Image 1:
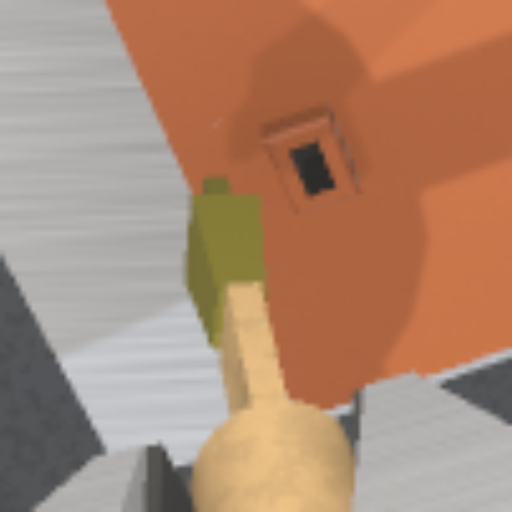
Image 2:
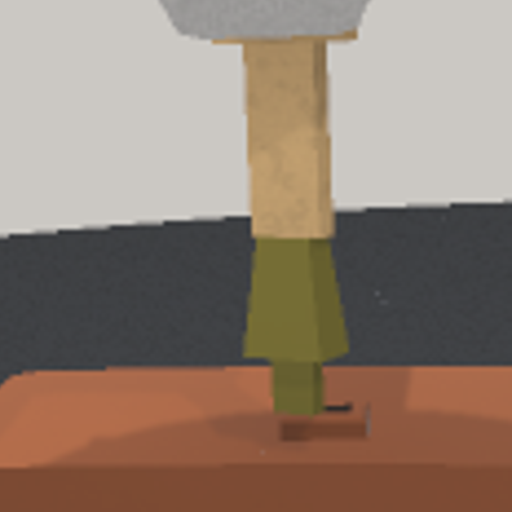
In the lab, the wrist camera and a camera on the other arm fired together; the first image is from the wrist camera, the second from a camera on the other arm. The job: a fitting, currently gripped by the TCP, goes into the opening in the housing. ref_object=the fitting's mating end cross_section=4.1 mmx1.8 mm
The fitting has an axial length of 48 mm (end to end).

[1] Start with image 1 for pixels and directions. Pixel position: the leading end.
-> (213, 199)

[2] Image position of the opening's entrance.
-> (312, 169)

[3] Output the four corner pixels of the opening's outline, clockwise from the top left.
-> (288, 151), (317, 140), (337, 187), (308, 197)

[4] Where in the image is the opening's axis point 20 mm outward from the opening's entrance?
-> (345, 332)

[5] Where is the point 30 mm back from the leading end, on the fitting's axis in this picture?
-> (268, 459)

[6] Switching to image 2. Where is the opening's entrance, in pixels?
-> (326, 408)

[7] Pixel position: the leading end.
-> (298, 412)

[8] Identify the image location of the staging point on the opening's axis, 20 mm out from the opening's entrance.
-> (318, 191)

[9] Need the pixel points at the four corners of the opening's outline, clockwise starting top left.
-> (301, 405), (352, 404), (350, 412), (299, 412)

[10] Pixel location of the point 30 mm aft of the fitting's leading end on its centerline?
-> (285, 63)

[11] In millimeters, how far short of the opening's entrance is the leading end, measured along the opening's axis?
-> 1.9 mm

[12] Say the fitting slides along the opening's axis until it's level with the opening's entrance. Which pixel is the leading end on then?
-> (299, 433)

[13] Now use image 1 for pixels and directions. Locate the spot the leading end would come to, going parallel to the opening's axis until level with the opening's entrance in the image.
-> (211, 184)

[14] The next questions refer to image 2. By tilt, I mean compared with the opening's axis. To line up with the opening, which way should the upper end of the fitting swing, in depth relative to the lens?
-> Toward the lens

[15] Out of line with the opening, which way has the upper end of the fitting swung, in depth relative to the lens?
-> Away from the lens

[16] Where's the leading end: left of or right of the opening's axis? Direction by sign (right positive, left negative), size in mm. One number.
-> -2.4

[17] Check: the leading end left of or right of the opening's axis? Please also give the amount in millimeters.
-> Left, 2.4 mm

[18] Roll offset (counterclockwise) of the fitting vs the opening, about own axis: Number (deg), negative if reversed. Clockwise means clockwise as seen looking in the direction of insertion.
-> -24.5

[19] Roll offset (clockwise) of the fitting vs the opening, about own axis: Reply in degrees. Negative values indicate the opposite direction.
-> 24.5

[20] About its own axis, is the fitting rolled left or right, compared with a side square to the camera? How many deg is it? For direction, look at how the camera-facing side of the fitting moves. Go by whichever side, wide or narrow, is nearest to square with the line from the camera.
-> Can't tell exactly from this view: probably between 43.0° left and 1.0° right. A closer look or another angle would help.

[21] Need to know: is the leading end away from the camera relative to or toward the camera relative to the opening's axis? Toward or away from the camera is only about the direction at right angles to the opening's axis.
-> Toward

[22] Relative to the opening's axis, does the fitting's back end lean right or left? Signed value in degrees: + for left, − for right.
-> -0.1

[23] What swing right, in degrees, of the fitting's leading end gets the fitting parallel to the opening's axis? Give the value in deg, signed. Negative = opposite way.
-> 0.1
